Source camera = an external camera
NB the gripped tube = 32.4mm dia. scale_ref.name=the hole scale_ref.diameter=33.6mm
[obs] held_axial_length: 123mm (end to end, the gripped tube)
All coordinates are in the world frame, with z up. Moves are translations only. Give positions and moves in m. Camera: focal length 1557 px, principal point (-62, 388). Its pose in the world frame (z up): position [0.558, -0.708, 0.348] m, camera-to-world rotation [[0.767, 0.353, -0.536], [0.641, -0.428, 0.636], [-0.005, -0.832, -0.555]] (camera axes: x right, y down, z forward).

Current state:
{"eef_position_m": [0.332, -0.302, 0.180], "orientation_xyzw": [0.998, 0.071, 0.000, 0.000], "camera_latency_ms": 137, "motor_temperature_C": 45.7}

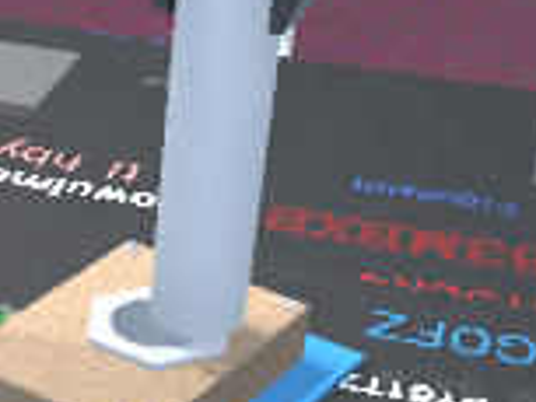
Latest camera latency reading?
137 ms
